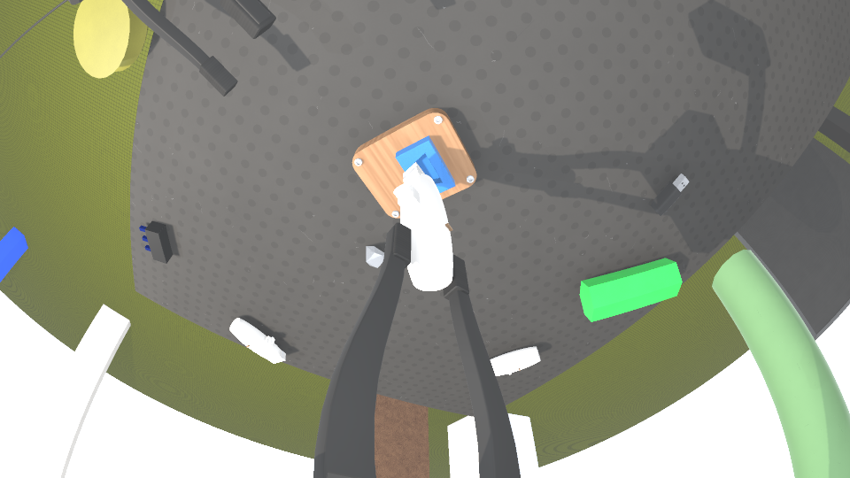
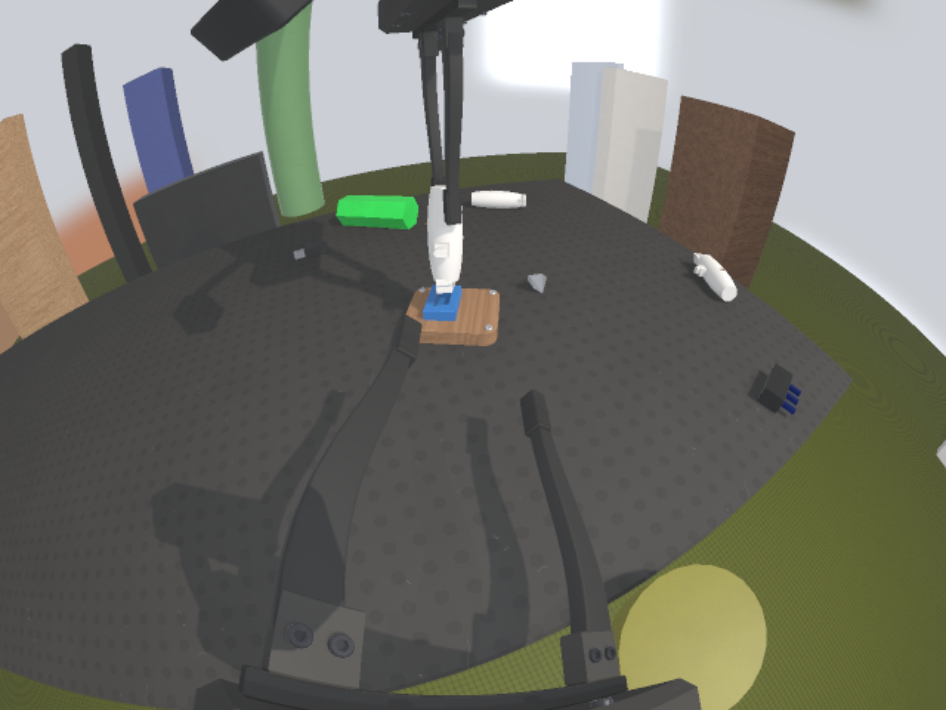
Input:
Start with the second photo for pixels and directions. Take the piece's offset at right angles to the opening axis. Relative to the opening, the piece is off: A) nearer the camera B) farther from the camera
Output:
A
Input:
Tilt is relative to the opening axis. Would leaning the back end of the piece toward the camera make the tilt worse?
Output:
No
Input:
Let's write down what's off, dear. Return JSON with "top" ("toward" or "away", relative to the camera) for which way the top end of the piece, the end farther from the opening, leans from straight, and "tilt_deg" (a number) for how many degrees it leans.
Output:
{"top": "away", "tilt_deg": 11}
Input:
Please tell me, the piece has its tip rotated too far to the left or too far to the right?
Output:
Too far to the left.
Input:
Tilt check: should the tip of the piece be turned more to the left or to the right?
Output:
right
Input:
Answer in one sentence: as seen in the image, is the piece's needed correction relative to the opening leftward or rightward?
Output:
Its needed correction is leftward.
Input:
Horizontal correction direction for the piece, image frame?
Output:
left
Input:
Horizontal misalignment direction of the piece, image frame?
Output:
right
